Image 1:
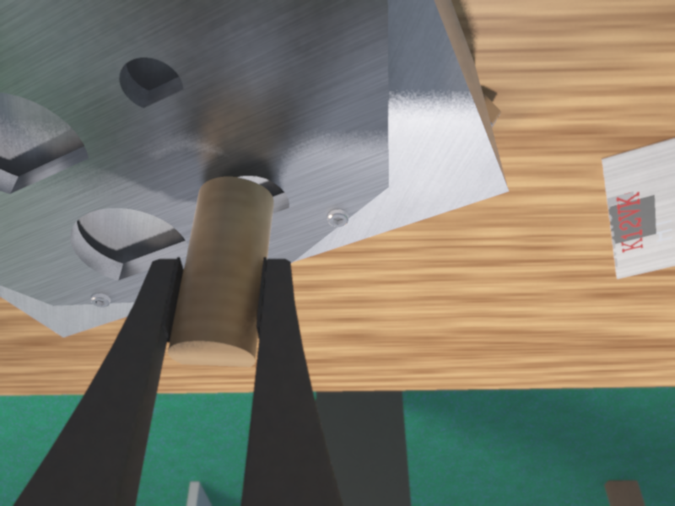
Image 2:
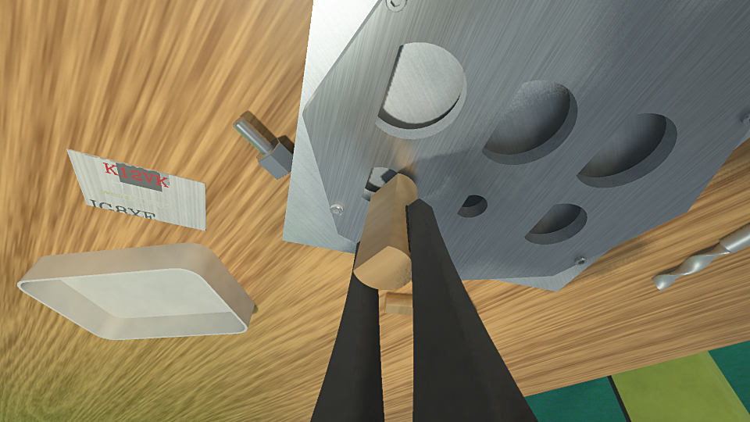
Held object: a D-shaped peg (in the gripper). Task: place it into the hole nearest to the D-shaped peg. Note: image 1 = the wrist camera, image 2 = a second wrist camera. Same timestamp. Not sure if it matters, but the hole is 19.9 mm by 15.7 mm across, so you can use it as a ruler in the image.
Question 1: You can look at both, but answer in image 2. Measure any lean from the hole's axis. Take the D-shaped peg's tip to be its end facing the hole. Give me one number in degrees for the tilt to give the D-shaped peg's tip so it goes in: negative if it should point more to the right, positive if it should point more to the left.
+5.7°

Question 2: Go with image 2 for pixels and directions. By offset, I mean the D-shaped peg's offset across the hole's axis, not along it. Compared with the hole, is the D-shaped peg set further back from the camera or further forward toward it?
Further back

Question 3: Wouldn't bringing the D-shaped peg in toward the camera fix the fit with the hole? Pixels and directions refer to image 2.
Yes

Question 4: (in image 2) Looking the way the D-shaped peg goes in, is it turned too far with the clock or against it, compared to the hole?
With it

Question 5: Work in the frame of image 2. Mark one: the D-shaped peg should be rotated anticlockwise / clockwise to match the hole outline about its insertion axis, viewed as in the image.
anticlockwise

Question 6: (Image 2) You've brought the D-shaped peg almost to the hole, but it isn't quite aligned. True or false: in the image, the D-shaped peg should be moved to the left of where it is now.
True

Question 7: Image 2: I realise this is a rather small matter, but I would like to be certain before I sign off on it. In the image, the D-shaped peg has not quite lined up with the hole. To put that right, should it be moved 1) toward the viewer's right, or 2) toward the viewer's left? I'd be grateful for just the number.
2

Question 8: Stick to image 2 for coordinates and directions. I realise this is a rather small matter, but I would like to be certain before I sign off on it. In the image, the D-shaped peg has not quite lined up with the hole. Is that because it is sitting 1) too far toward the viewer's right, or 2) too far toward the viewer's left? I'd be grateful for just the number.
1

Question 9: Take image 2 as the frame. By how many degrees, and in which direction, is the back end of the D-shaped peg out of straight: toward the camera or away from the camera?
9.5°, toward the camera

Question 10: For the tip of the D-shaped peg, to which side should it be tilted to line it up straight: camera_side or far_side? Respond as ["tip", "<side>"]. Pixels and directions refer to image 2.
["tip", "camera_side"]
